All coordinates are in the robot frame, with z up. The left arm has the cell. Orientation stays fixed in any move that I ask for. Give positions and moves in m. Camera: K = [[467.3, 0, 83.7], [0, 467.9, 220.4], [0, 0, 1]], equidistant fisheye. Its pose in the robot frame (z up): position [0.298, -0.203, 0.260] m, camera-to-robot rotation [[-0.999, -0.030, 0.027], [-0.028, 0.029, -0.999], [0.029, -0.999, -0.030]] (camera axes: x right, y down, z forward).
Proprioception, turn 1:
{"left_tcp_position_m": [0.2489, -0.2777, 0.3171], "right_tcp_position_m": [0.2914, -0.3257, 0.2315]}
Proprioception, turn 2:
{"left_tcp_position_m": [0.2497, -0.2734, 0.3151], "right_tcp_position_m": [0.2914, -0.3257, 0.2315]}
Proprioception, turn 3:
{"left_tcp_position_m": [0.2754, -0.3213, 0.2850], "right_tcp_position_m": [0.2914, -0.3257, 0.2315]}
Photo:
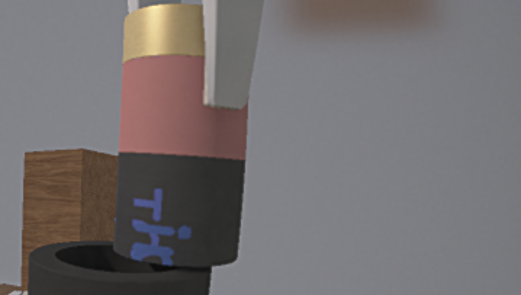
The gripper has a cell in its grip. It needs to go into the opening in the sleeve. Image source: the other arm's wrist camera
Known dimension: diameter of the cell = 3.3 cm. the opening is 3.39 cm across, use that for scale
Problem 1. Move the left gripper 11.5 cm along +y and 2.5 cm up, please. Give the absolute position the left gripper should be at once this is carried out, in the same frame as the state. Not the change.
[0.2754, -0.2063, 0.3100]
